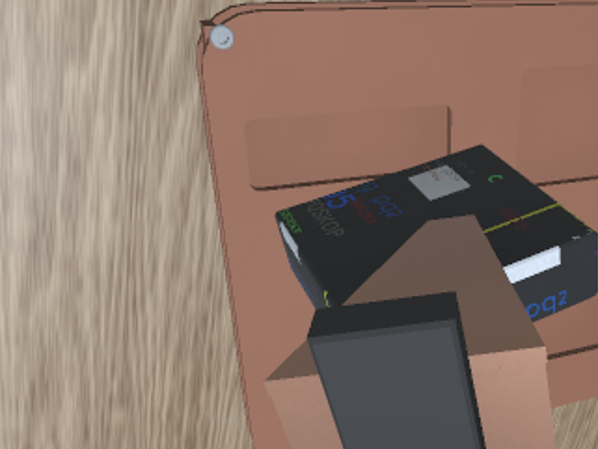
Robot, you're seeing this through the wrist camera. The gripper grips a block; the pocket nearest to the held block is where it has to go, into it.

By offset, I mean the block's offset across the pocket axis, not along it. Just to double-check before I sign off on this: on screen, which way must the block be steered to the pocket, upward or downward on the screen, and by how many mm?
Upward, 5.2 mm
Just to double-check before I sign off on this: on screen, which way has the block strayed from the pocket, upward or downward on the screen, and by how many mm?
Downward, 5.2 mm
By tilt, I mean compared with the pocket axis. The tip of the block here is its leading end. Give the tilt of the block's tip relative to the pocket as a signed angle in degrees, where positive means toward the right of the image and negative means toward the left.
-4°
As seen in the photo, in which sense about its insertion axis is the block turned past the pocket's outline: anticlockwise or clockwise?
anticlockwise
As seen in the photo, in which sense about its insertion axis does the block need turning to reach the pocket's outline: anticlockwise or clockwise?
clockwise
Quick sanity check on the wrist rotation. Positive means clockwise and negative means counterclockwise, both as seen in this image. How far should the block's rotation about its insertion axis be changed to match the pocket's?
11°
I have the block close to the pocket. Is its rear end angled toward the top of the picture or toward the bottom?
Bottom
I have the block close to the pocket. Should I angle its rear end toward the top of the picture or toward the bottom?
Top
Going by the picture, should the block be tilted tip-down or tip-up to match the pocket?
tip-down
